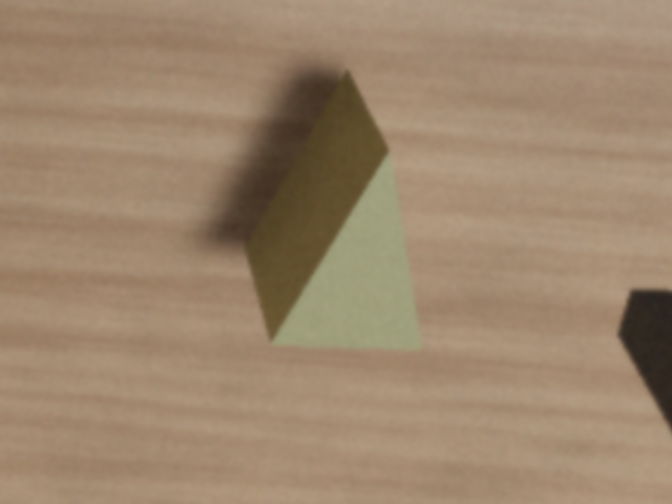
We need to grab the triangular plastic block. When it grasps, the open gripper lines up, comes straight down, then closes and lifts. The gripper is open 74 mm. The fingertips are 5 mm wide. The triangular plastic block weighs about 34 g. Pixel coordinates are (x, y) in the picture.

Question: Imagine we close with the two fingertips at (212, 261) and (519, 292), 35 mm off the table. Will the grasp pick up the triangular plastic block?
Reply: No.
